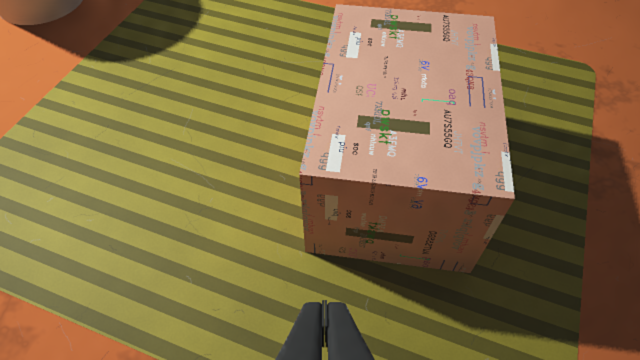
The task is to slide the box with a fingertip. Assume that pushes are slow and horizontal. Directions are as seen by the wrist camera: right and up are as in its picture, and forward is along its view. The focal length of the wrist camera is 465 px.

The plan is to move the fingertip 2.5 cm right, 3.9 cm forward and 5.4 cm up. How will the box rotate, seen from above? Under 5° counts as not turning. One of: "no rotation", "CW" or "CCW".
no rotation

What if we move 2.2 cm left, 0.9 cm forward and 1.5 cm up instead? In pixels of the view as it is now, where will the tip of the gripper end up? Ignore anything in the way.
[259, 259]

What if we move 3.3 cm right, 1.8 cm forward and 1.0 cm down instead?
[415, 324]

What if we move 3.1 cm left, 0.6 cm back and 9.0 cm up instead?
[225, 28]

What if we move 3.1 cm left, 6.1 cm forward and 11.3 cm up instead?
[255, 24]
